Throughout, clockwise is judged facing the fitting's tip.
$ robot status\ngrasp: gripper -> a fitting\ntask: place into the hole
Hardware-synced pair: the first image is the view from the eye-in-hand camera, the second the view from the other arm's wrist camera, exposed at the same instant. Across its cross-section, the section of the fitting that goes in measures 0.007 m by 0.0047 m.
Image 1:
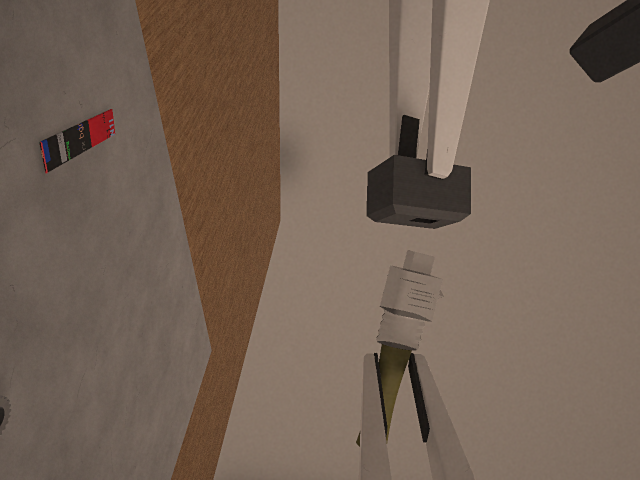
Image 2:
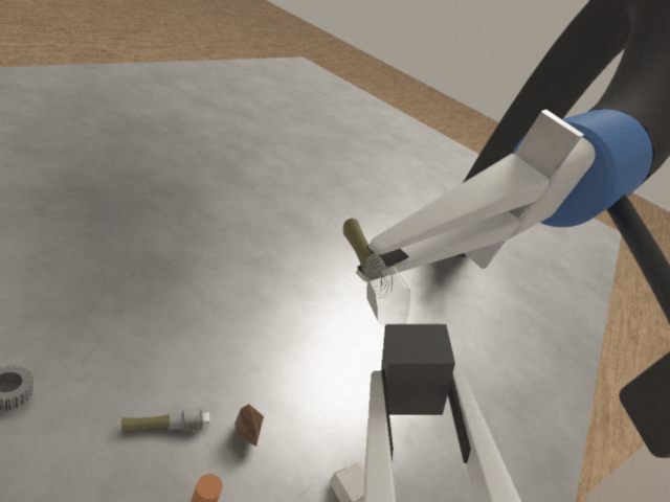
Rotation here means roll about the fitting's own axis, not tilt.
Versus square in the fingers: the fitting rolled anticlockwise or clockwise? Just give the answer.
anticlockwise
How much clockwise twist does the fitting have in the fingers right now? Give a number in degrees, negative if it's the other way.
-17
